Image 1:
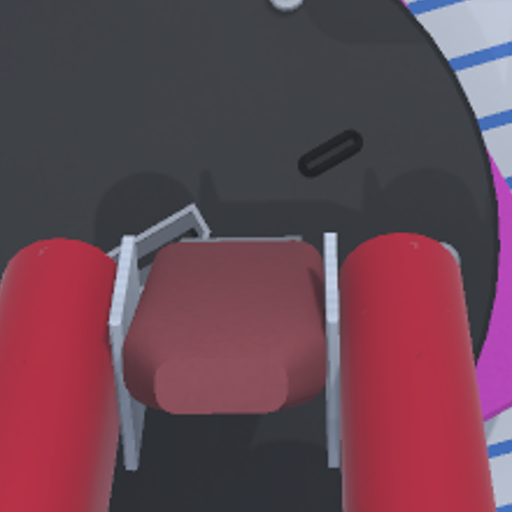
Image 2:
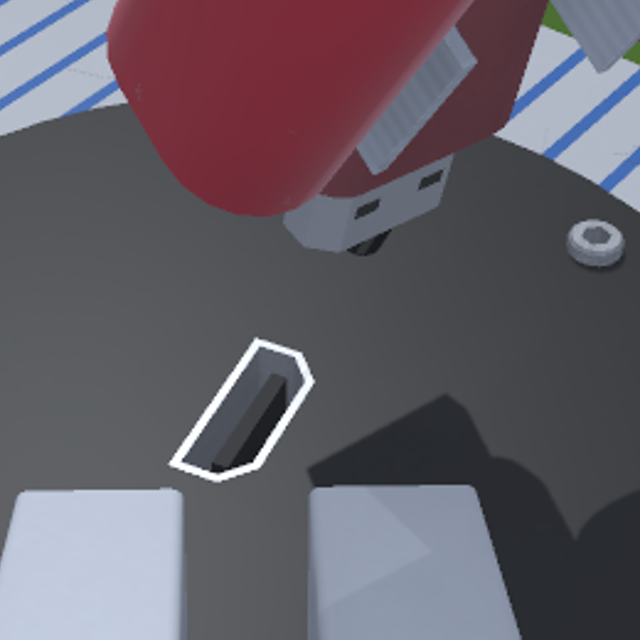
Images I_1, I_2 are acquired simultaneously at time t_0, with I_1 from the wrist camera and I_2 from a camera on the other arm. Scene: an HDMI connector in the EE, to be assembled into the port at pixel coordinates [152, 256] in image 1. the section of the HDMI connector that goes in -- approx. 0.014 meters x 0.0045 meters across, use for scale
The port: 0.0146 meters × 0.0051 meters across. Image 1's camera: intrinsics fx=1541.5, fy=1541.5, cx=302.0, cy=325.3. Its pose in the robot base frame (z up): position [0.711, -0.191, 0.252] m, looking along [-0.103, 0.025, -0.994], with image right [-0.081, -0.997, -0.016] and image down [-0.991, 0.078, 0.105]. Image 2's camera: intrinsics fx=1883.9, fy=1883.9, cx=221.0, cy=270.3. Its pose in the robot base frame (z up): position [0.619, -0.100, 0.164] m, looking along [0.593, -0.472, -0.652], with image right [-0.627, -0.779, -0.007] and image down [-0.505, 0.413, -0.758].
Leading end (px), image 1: (241,255)
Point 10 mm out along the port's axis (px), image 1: (143,261)
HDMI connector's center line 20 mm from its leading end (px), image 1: (234,304)
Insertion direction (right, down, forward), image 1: [0.02, -0.11, 0.99]
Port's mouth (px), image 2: (250,412)
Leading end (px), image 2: (371,212)
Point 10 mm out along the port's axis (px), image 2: (250,319)
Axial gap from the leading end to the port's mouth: 14.2 mm
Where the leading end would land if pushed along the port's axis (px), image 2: (363,345)
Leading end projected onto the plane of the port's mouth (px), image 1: (248,248)

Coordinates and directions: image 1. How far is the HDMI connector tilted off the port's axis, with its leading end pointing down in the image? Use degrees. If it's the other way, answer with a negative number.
-12

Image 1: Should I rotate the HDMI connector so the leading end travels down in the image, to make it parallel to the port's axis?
Yes

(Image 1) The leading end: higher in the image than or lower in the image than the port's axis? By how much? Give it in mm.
1.0 mm higher

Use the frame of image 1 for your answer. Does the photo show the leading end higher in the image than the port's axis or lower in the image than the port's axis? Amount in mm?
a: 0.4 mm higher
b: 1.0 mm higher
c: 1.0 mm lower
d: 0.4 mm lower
b

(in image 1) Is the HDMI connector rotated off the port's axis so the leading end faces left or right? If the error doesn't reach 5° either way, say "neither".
neither

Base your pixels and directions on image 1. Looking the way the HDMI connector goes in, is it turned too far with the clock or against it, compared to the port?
With it

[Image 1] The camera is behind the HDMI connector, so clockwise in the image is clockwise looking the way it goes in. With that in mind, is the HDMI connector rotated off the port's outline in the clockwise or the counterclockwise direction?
It's rotated off in the clockwise direction.

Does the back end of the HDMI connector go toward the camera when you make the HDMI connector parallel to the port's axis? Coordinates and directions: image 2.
No

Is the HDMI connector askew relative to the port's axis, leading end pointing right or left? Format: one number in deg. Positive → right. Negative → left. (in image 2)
-8

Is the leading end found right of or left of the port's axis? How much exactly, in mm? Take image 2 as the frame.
9.0 mm right
